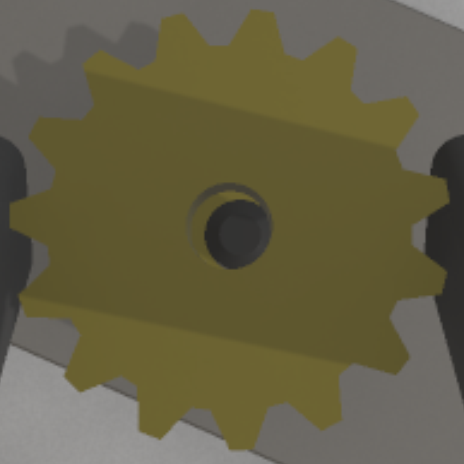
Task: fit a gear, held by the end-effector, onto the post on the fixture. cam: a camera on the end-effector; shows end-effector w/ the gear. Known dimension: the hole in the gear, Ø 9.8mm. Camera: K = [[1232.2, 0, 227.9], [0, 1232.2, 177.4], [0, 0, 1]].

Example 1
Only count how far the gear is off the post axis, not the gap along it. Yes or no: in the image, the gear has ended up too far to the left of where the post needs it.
Yes
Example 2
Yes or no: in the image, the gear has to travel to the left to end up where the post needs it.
No
